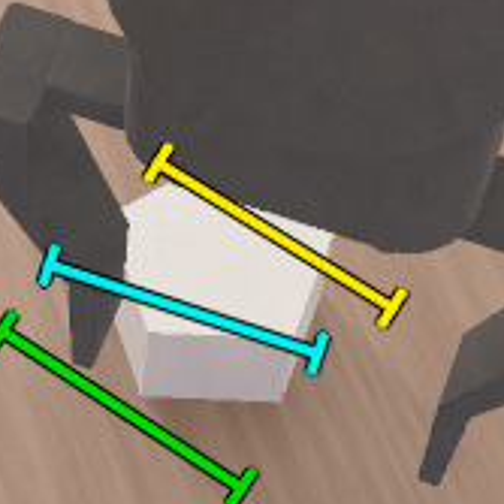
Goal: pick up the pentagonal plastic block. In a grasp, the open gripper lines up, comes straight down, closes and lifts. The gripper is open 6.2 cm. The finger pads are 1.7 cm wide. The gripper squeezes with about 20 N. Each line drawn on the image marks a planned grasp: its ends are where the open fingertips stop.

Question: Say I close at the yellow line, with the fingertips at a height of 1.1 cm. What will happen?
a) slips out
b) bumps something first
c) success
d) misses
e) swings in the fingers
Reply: c
